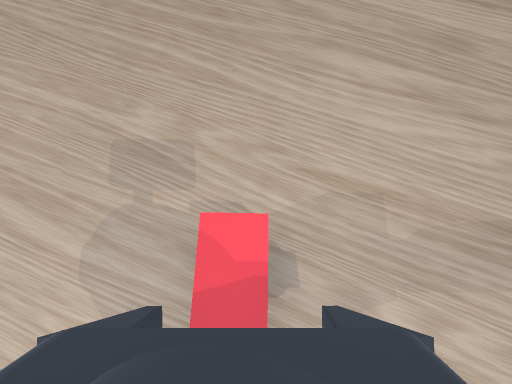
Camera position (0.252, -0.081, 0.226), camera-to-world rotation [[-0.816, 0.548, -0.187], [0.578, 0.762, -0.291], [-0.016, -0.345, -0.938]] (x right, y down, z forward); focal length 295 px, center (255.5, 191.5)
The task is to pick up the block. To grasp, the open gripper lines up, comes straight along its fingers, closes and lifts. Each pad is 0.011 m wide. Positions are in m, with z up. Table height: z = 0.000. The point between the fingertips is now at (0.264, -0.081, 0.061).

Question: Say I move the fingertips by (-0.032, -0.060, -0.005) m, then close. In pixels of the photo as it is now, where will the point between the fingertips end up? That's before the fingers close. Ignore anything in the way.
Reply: (230, 196)

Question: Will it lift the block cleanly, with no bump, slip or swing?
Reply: No.

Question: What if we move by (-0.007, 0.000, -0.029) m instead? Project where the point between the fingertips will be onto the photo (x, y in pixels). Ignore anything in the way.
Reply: (254, 307)

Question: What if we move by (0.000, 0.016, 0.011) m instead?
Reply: (259, 348)

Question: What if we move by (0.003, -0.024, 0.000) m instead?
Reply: (211, 279)

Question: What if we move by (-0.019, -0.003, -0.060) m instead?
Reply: (265, 292)
